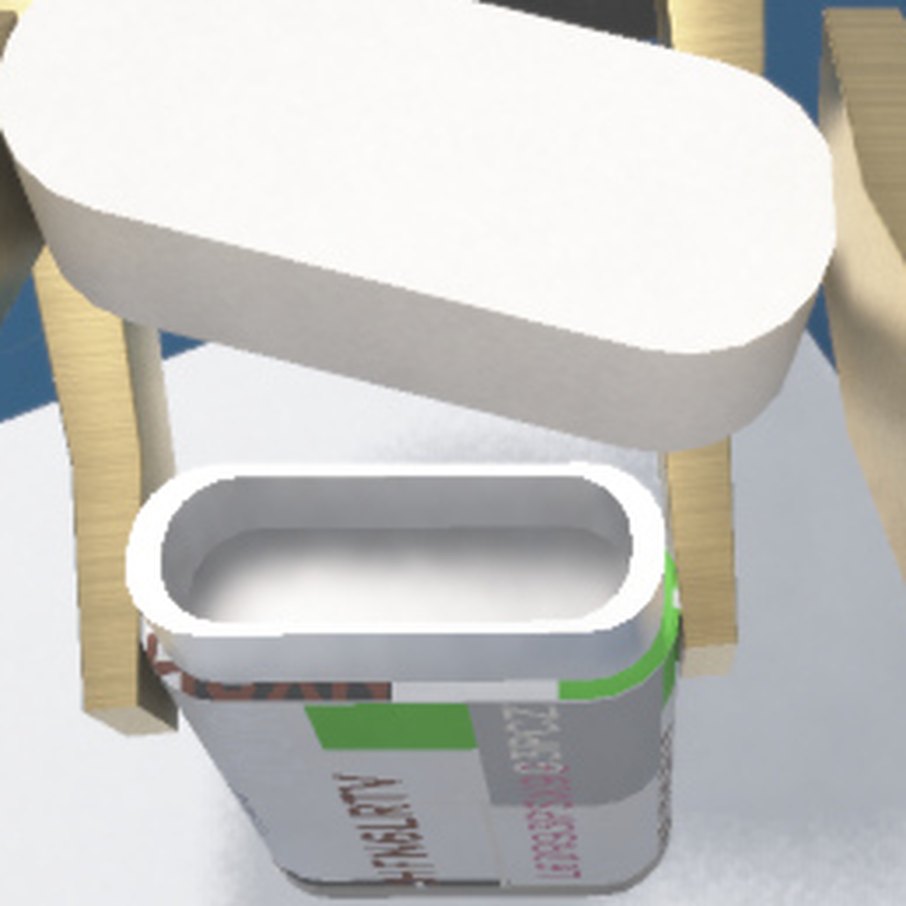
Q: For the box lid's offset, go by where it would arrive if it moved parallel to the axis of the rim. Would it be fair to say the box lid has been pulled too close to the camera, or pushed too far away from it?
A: pushed

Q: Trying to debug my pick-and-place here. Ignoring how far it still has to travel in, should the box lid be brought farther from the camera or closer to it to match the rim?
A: Closer

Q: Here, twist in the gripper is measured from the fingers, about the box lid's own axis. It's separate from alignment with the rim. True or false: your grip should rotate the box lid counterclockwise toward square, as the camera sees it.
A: True

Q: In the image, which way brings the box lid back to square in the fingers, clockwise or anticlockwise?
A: anticlockwise

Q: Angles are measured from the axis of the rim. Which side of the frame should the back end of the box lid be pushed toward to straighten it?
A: Left

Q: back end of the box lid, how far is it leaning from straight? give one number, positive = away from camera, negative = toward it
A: -4°

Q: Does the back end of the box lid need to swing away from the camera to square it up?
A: Yes

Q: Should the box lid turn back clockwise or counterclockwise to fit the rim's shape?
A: counterclockwise

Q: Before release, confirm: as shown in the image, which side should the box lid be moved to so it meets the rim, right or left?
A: Left

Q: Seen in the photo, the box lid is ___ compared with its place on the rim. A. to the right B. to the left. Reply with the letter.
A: A

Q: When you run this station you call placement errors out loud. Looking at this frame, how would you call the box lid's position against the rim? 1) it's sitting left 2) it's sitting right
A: 2
